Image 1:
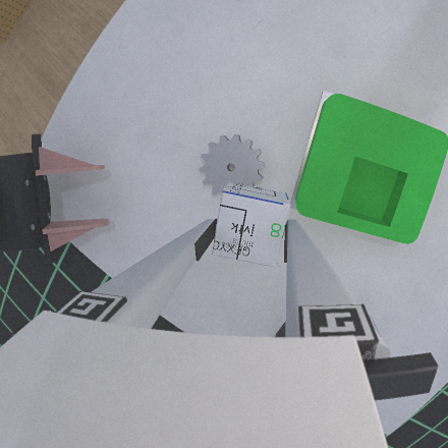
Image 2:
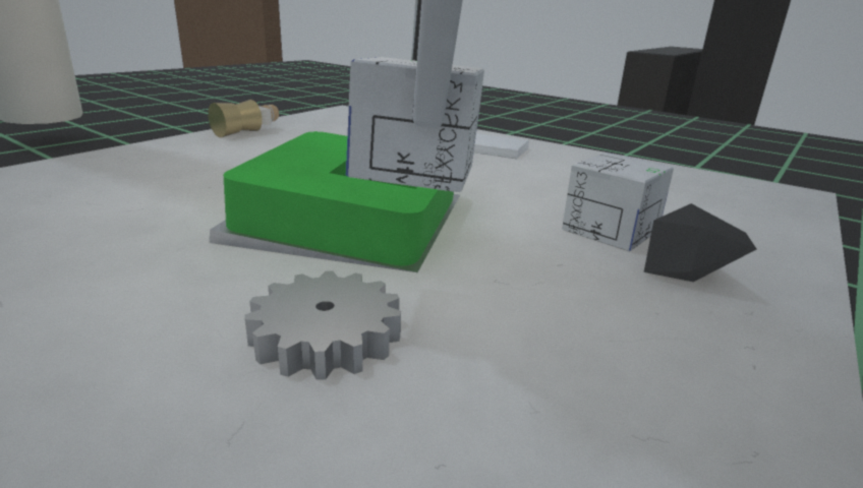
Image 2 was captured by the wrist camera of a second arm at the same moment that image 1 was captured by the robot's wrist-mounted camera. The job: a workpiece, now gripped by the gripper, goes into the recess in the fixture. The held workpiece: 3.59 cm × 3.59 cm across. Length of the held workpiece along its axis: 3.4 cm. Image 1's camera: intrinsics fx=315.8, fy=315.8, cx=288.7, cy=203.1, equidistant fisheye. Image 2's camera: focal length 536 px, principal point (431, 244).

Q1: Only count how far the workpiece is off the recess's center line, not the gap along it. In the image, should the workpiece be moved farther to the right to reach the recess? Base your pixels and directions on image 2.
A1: No
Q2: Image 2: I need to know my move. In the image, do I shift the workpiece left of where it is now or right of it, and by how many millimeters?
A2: Left of it, 11.4 mm
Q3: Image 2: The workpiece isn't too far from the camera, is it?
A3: No, it isn't.
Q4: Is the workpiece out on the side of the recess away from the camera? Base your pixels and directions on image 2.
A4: No
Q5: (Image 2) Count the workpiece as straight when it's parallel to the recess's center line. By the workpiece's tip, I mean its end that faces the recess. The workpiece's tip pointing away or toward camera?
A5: toward
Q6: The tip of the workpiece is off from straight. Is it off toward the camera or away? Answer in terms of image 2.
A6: toward
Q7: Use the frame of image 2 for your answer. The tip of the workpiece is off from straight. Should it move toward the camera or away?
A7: away
